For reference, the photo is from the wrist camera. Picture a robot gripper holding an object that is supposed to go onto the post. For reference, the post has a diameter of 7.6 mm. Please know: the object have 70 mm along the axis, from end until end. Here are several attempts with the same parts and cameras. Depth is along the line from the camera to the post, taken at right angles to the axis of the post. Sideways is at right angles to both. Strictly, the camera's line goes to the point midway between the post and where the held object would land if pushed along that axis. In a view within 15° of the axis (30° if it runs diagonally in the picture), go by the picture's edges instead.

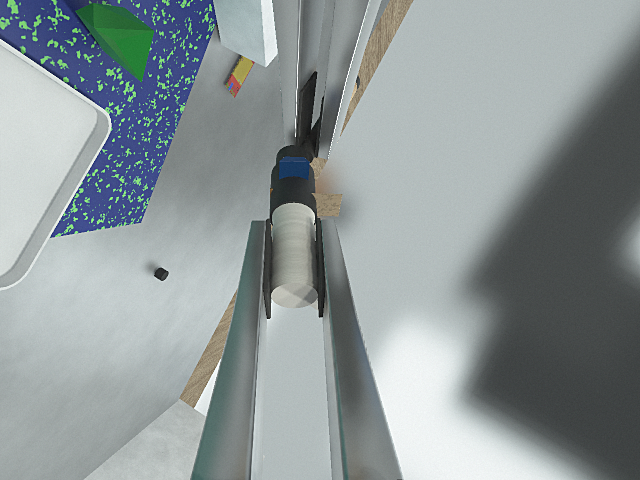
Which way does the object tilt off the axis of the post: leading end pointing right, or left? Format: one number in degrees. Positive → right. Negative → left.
-19.8
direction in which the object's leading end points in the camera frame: [-0.03, -0.77, 0.64]

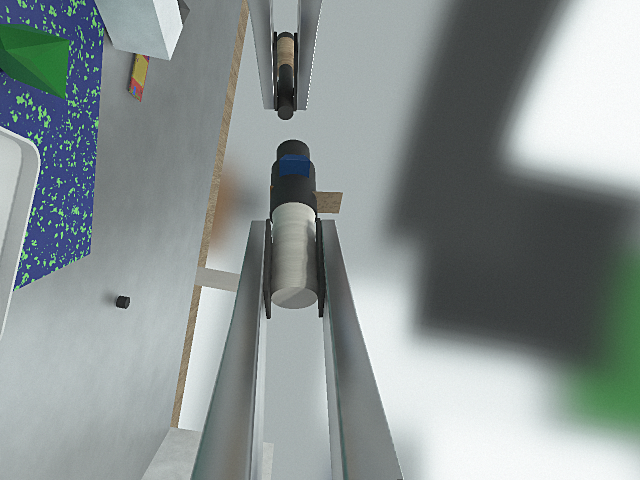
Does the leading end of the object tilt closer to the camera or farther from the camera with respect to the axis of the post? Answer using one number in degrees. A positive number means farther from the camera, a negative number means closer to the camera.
-2.3
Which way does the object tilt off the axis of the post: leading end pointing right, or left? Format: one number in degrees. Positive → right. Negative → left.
0.1
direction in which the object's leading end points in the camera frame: [-0.03, -0.81, 0.58]
